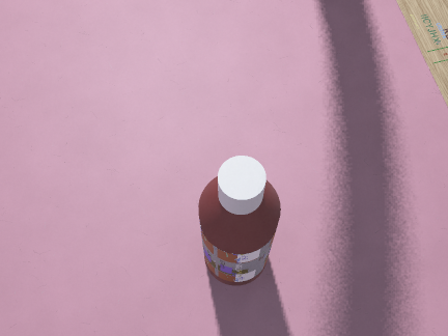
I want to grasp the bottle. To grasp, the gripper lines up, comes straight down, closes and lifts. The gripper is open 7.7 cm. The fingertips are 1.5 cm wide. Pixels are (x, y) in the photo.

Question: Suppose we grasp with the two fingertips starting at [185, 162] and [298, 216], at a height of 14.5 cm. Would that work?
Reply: Yes
